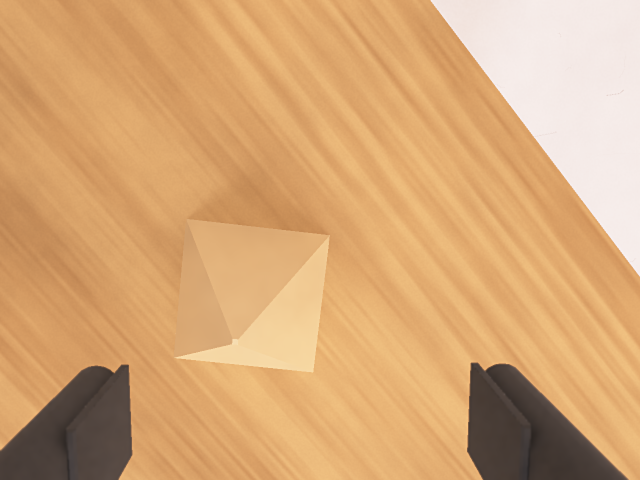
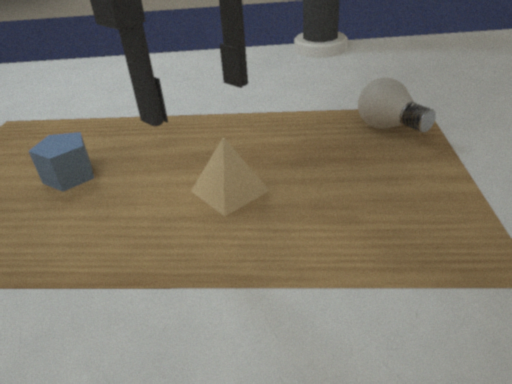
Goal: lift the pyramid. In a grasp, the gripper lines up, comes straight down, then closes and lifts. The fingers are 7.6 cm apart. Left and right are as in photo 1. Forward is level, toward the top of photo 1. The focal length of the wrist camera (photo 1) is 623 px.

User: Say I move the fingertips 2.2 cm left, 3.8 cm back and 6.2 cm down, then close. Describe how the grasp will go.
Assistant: The fingers miss it, and close on air.

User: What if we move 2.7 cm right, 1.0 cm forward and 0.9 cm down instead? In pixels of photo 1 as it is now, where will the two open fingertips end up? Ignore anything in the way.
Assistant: (253, 354) and (569, 352)

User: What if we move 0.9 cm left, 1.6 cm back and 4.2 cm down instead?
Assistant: (142, 404) and (399, 402)

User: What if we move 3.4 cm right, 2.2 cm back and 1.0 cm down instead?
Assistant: (284, 477) and (588, 474)
